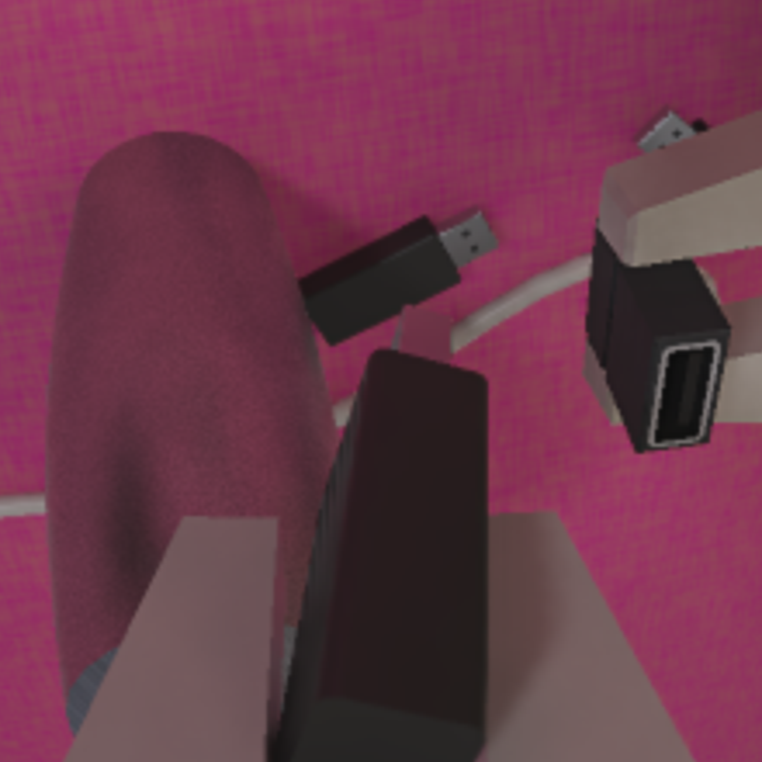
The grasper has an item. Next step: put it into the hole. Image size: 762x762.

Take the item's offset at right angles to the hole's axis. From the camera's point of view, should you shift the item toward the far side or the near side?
The far side

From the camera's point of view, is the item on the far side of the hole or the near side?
The near side

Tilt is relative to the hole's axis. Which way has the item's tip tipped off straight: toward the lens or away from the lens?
Away from the lens, by 9.6°.

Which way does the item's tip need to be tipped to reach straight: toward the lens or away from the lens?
Toward the lens, by 9.6°.

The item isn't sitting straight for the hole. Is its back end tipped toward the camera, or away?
Toward

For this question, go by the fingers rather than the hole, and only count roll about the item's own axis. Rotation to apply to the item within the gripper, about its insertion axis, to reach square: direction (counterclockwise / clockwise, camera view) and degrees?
counterclockwise, 16.0°

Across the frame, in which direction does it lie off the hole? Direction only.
left

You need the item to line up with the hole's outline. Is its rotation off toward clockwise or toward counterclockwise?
It's off toward clockwise.

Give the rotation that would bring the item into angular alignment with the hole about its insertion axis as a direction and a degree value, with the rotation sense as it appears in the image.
anticlockwise 16.0 deg

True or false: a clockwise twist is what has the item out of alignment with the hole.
True

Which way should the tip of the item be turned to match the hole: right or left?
Left
